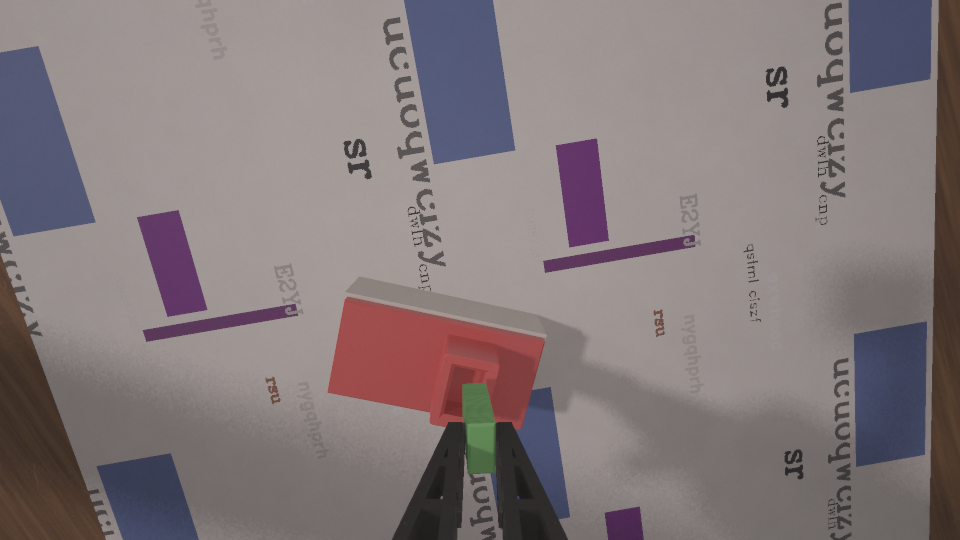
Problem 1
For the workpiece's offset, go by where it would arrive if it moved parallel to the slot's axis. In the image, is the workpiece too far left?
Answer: No
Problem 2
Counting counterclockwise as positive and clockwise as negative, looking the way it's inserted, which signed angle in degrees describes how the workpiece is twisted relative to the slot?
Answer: 13.1°
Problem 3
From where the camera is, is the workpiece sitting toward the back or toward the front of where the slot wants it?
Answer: front
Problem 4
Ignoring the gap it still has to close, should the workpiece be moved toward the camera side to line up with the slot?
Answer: No
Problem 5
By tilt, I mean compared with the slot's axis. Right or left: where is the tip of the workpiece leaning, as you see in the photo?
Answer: left
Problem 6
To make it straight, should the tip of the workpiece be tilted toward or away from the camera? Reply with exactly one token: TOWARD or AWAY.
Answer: TOWARD
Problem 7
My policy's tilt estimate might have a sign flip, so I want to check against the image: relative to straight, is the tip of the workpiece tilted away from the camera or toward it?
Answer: The tip is tilted away from the camera.
